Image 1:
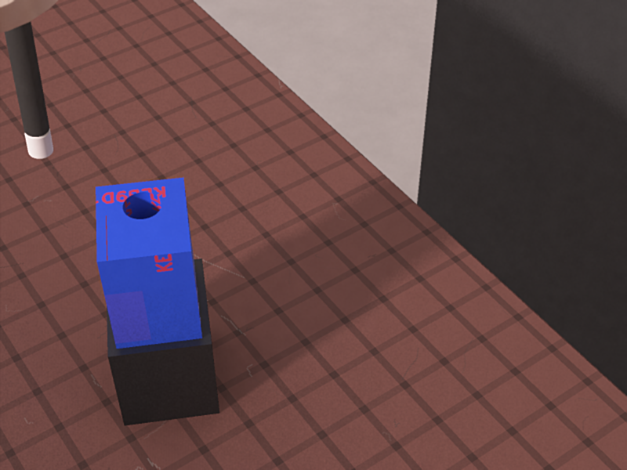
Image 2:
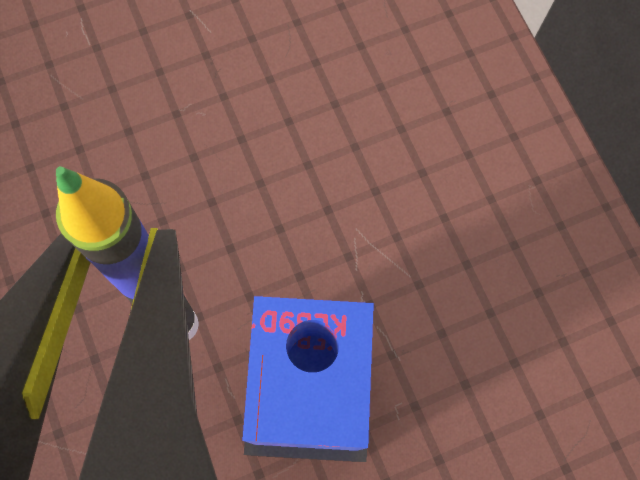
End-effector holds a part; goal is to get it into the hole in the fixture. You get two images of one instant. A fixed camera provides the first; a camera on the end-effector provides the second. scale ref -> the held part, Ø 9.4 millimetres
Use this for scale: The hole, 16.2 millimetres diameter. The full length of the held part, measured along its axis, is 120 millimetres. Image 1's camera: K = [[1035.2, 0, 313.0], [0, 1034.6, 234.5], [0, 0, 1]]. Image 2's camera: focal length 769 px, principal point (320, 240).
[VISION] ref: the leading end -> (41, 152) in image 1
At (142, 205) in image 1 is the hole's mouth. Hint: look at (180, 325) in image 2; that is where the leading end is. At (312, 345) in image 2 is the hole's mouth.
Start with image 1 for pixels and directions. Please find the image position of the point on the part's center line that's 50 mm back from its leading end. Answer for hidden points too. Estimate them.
(21, 47)
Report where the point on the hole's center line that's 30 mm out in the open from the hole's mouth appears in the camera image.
(133, 151)
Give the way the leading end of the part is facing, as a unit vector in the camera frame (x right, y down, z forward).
[-0.05, 0.68, 0.73]
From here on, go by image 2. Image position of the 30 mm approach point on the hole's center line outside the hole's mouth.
(313, 329)
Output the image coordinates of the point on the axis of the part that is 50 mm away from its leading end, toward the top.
(152, 289)
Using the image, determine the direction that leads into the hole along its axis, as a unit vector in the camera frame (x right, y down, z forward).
[-0.02, 0.28, 0.96]
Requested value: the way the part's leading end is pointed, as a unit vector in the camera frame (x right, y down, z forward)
[-0.07, 0.25, 0.97]
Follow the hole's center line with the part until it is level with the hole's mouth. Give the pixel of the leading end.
(199, 345)
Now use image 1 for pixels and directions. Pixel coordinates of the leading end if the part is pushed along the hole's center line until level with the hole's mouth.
(57, 217)
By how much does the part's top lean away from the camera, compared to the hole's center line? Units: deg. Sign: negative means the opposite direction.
-1.9
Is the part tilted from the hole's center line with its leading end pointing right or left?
Left
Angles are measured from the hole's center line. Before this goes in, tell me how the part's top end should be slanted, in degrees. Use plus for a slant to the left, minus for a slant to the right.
+2.7°
